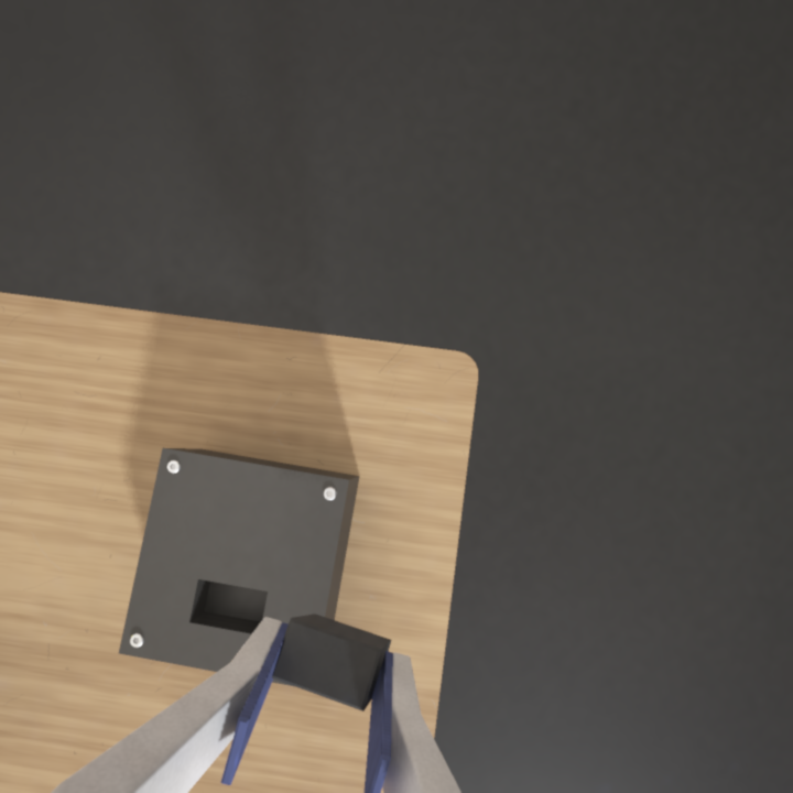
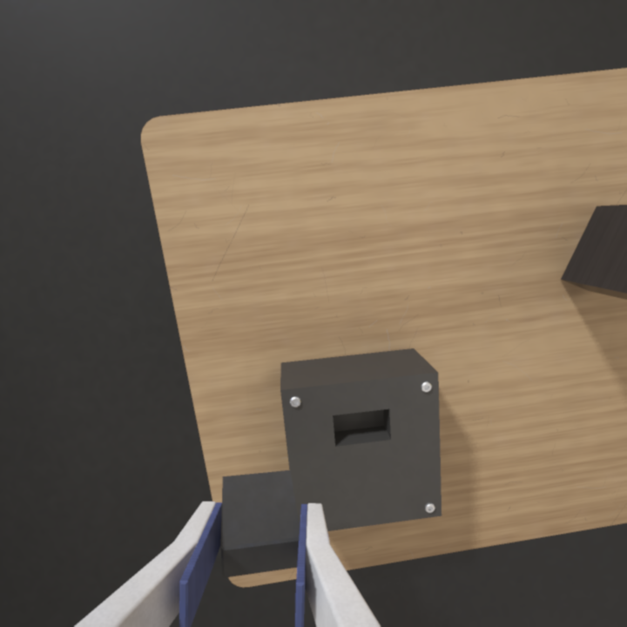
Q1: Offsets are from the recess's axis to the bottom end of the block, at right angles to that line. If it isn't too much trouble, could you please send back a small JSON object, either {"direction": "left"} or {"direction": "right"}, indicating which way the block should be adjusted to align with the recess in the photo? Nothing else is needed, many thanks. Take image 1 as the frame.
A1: {"direction": "left"}
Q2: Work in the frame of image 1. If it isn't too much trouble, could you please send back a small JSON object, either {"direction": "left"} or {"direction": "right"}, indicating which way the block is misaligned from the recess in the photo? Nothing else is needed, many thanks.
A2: {"direction": "right"}
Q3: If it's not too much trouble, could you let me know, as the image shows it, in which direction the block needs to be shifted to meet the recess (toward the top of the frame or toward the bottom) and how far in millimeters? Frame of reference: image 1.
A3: Toward the top of the frame, 4.3 mm
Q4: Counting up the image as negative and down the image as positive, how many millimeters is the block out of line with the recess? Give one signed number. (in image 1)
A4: +4.3 mm
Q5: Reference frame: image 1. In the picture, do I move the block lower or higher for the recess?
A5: Move it higher in the picture.
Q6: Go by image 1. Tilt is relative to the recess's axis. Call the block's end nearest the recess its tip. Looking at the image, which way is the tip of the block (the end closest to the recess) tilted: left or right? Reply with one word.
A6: right
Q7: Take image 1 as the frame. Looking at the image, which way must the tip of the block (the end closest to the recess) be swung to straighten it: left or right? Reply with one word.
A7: left
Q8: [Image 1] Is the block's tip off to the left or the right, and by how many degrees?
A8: The right, 3°
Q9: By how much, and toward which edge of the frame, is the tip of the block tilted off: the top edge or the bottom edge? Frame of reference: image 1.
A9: 14° toward the bottom edge
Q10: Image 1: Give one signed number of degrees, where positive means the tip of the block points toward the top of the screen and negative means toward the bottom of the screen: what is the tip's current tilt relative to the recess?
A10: -14
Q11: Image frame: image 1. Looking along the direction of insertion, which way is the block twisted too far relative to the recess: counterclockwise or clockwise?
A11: clockwise
